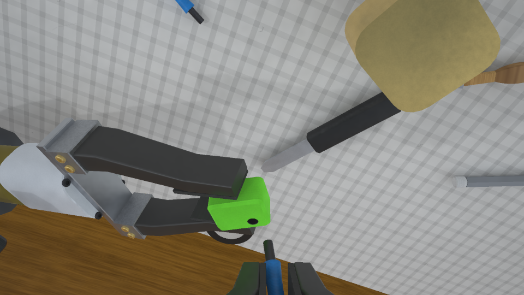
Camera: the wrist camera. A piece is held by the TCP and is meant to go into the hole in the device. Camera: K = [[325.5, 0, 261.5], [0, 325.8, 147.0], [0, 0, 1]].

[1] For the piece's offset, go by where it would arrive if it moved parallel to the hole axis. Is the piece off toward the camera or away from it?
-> toward

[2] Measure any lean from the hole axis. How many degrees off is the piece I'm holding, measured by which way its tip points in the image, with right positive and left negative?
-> -7°

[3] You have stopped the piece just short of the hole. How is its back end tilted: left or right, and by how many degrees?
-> Right, 7°

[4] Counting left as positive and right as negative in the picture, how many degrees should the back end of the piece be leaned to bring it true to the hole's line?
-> 7°

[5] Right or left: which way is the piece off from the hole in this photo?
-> It's off to the right.

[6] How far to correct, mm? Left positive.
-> 7.6 mm
